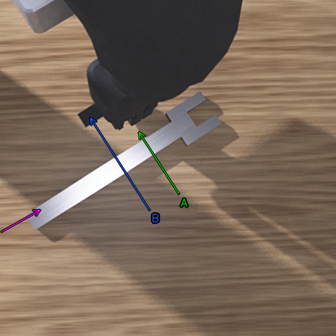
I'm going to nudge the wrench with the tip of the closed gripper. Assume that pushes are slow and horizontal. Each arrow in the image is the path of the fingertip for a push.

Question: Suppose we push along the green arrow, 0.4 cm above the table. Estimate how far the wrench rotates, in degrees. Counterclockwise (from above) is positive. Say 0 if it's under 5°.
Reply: 17
